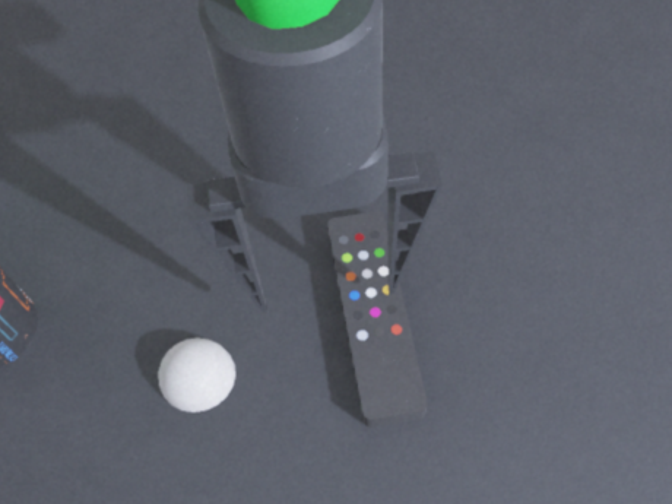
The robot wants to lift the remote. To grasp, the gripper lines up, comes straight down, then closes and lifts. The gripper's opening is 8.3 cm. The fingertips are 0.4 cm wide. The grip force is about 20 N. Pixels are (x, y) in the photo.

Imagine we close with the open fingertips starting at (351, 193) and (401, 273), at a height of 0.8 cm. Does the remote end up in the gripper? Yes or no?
No
